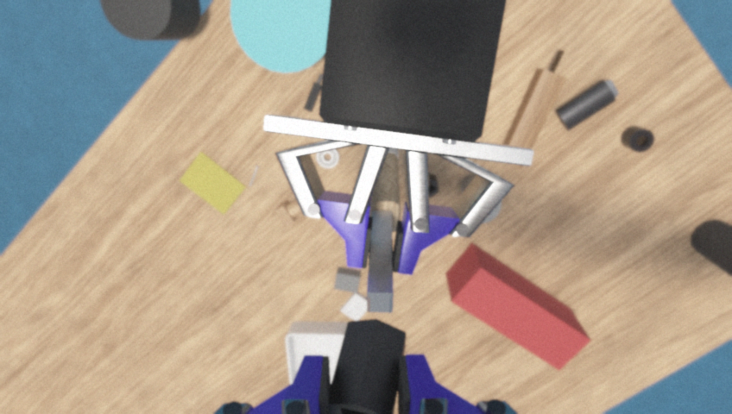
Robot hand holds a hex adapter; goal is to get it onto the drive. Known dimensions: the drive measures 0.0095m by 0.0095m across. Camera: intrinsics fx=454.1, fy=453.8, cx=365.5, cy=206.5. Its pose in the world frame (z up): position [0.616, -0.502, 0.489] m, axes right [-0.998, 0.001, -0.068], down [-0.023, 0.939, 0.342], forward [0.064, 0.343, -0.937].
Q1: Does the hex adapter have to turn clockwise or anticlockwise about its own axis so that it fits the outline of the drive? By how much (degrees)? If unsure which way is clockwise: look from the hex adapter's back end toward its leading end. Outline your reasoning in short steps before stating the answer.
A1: Across its leading end, its midline runs from (349, 328) to (406, 339)
Matched to the drive, that would run from (349, 328) to (406, 339)
So it's rolled about 0°
=> 0°
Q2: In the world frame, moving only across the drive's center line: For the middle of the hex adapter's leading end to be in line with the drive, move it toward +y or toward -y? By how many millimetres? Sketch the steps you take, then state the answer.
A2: Move to the right ≈ 0.6 mm, along [-1.00, 0.01, -0.03]
Move further from the camera ≈ 6.6 mm, along [0.02, 0.98, -0.20]
y: 0.6 × 0.01 + 6.6 × 0.98 = 6.5 mm
=> +y, 6.5 mm
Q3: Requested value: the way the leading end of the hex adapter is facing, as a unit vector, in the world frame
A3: [-0.16, -0.48, -0.86]
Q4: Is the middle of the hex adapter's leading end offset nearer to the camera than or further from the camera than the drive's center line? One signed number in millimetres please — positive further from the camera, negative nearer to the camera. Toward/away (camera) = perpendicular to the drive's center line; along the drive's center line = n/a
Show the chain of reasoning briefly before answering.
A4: Leading end at (377, 333), drive at (379, 305)
Gap along the axis ≈ 19.3 mm
Pushed straight on, it lands at (378, 291)
Its miss has a component of 14.0 px nearer to the camera
Scale that way ≈ 2.12 px/mm
Offset = 14.0 / 2.12 = 6.6 mm
=> -6.6
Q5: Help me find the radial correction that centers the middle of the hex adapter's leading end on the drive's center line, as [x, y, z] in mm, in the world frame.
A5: [-0.5, 6.5, -1.3]
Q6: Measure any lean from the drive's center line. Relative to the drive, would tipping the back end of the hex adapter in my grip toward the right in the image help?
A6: Yes
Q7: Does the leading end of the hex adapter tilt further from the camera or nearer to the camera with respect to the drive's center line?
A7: nearer
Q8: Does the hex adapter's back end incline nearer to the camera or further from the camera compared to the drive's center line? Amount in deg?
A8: further, 18°
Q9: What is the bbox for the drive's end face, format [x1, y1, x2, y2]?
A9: [368, 296, 391, 313]
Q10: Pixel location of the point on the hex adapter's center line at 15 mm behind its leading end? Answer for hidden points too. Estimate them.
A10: (366, 381)
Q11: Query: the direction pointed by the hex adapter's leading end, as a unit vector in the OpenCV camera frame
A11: [0.22, -0.75, 0.63]
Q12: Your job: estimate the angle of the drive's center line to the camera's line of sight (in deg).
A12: 44°
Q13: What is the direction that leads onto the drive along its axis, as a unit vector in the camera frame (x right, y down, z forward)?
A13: [0.04, -0.52, 0.85]
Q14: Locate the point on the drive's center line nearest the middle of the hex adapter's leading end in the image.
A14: (378, 348)
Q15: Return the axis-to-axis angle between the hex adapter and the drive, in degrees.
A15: 21°
